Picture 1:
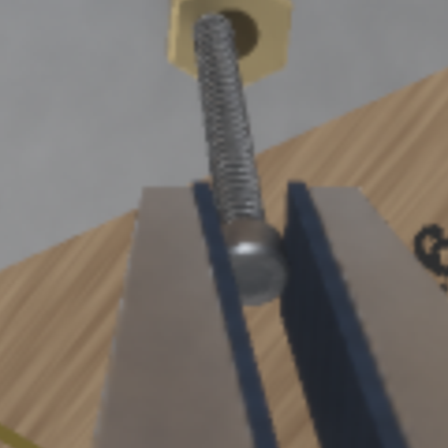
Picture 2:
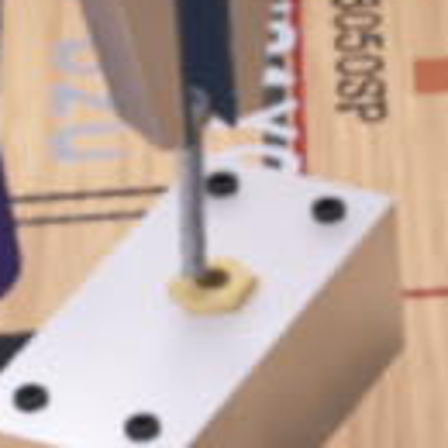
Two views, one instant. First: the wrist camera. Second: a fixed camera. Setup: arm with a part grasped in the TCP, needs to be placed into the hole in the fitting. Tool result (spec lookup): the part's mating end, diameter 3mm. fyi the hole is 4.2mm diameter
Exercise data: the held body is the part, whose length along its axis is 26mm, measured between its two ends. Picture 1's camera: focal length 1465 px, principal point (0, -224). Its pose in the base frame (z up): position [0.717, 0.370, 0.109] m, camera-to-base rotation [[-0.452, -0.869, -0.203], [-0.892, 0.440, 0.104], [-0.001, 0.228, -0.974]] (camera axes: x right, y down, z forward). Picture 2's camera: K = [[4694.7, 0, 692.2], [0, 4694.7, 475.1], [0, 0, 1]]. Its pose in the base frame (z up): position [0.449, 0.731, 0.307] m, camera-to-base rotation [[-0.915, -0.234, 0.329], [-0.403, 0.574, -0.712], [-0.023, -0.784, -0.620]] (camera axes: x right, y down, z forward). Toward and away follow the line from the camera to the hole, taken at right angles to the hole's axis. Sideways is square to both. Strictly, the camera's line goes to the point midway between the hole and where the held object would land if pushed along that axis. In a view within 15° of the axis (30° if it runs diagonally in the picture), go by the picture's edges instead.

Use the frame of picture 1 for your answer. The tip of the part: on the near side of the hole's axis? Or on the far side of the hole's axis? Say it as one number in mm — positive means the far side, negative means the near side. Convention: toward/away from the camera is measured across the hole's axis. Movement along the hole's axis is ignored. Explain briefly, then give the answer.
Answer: Picture 1: leading end at (211, 28), hole at (230, 35)
Picture 2: leading end at (193, 271), hole at (212, 278)
Let g be the gap along the axis, d the offset away from picture 1's camera, and s the offset to the right in picture 1
s ≈ -1.2 mm
In picture 1 it looks -0.9 mm out along the axis: 0.42 g + 0.91 d + 0.01 s = -0.9
In picture 2 it looks 1.0 mm out along the axis: 0.81 g - 0.36 d + 0.46 s = 1.0
Solving: g = 1.2 mm, d = -1.5 mm
=> -1.5
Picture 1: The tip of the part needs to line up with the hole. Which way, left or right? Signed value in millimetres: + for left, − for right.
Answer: -1.2
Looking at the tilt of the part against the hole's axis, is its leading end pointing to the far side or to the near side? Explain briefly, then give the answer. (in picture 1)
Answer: Leading end at (211, 28)
20 mm back along its center line: (240, 213)
If it were straight, that would be at (258, 161)
The difference has a component of 47.4 px to the far side
At about 15.06 px/mm, that's 47.4 / 15.06 = 3.1 mm
Its back end leans asin(3.1 / 20) = 9° that way, so its leading end points to the near side
=> near side
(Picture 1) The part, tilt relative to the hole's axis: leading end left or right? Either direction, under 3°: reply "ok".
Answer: right
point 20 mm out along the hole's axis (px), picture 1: (281, 166)
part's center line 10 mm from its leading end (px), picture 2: (191, 206)
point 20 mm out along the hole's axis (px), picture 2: (196, 126)
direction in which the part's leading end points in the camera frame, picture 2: [-0.06, 0.67, 0.74]
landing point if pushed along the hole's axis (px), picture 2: (194, 280)
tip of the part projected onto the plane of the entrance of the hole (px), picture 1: (209, 22)
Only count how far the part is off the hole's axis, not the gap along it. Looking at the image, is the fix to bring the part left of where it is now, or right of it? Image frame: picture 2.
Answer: The fix is to bring it right.
